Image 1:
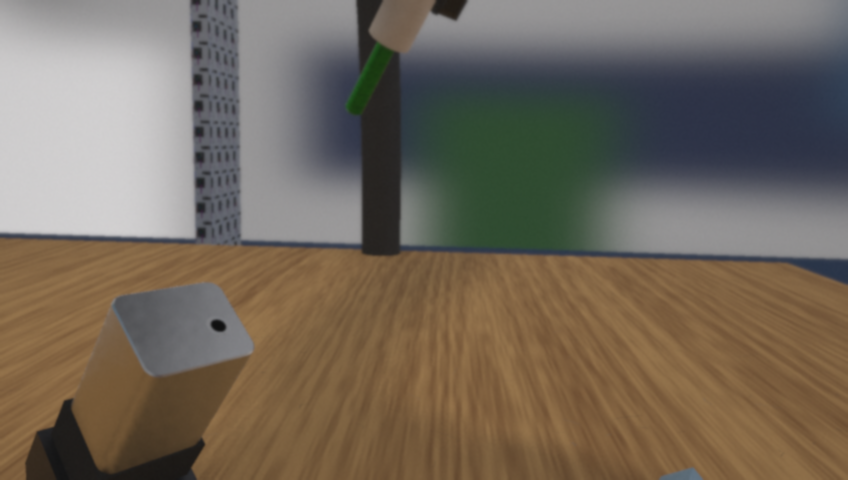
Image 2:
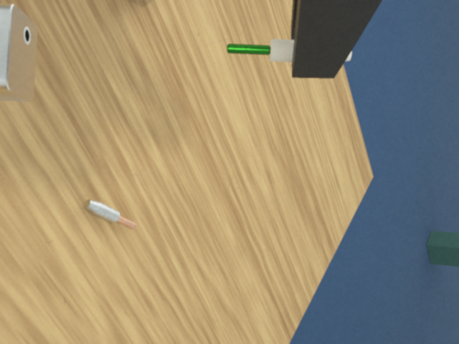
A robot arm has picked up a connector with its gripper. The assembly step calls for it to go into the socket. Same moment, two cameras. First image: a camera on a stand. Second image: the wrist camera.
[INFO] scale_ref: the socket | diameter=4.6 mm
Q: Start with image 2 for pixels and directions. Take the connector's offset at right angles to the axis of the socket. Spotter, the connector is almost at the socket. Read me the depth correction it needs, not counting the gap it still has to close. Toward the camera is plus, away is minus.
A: +4.4 mm
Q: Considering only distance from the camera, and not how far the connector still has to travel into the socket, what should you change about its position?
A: Move it closer to the camera
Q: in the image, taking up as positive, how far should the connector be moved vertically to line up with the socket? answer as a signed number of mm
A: +1.4 mm
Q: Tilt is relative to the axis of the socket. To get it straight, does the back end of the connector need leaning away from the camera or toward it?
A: Away from the camera
